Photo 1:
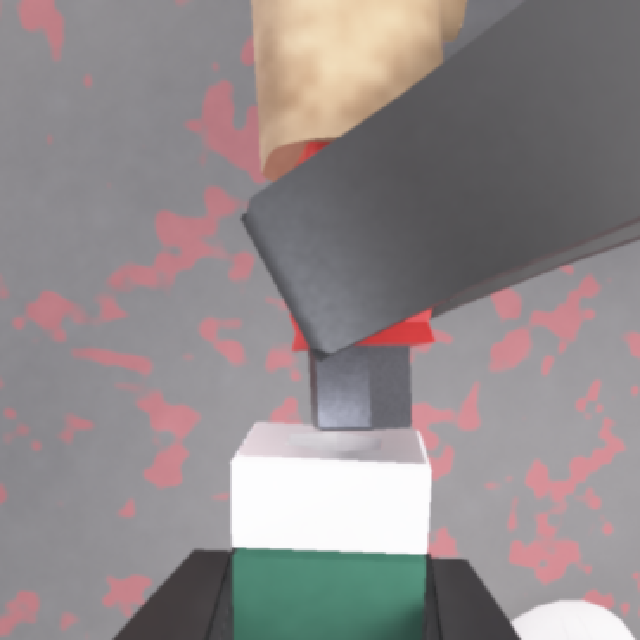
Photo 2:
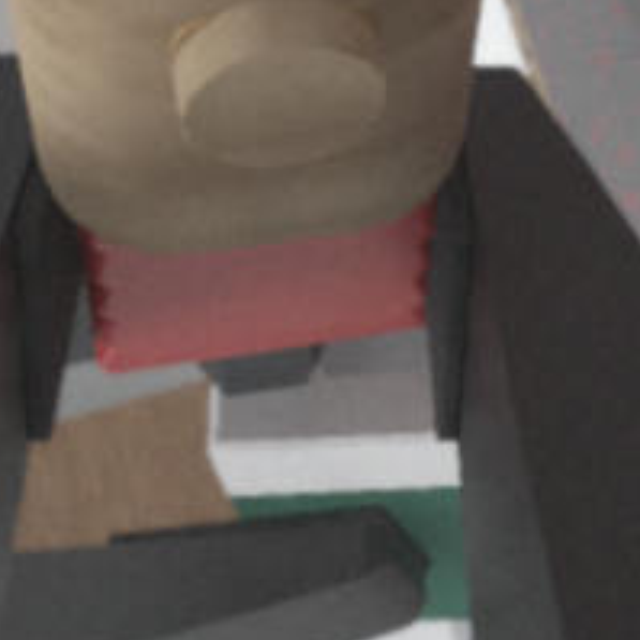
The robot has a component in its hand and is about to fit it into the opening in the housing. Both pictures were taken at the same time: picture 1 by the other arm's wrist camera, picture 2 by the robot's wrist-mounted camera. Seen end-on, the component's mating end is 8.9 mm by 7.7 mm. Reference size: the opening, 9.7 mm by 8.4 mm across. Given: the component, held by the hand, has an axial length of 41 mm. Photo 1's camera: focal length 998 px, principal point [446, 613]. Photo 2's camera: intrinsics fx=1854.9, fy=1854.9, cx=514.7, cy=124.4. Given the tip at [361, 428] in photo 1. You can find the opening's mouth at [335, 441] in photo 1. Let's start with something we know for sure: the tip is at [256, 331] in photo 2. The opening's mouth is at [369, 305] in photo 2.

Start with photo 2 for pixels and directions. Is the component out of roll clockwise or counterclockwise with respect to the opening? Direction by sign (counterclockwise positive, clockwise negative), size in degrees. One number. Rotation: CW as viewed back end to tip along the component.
10.2

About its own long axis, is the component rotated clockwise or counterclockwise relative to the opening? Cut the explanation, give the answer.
Counterclockwise

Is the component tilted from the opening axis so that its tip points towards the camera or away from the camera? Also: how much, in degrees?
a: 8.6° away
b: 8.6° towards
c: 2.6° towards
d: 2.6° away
c

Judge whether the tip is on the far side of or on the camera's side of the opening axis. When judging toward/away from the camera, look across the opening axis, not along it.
Camera's side

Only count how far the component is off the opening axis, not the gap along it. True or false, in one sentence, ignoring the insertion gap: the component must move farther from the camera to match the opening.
True, it must move farther from the camera.

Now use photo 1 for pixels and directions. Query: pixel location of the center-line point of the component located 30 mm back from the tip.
[344, 33]

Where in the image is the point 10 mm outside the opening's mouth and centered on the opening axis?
[337, 326]

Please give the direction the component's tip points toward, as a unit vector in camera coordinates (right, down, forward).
[0.02, 0.97, 0.23]

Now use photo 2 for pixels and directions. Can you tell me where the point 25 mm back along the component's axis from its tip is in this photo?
[252, 60]

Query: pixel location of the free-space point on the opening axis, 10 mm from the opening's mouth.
[353, 225]

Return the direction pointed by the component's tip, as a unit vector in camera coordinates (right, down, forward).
[-0.11, 0.56, 0.82]

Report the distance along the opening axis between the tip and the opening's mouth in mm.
2.3 mm

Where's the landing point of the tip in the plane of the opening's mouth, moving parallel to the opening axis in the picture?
[262, 348]

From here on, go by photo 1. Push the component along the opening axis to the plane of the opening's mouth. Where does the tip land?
[360, 455]
